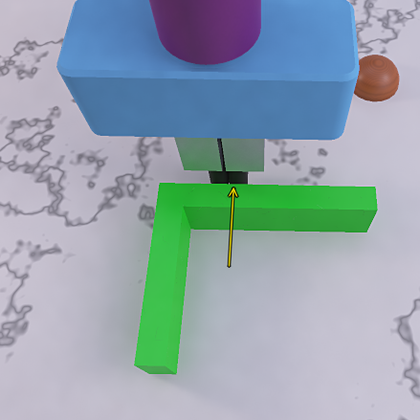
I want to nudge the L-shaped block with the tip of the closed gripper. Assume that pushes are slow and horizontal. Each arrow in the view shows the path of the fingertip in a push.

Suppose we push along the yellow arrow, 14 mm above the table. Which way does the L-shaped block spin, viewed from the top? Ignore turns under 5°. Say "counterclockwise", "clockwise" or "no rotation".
no rotation
